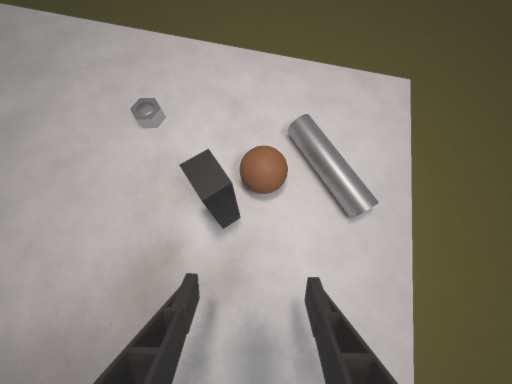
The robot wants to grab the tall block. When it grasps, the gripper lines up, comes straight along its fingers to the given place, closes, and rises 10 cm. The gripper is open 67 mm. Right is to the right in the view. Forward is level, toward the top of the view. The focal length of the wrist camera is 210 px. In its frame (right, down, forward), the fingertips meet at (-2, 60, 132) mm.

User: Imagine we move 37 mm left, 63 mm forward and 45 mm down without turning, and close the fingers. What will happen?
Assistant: It slips out as the fingers close.

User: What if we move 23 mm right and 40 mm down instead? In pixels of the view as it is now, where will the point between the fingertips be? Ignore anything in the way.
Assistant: (280, 283)

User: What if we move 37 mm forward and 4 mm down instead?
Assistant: (252, 229)

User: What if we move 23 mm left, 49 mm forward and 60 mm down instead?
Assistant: (228, 227)

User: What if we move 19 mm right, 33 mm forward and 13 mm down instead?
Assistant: (278, 237)

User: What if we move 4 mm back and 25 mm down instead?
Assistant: (252, 290)

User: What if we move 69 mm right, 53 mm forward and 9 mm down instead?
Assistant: (343, 209)

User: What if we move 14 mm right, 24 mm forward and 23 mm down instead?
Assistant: (270, 250)

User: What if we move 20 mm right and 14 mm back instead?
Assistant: (285, 313)
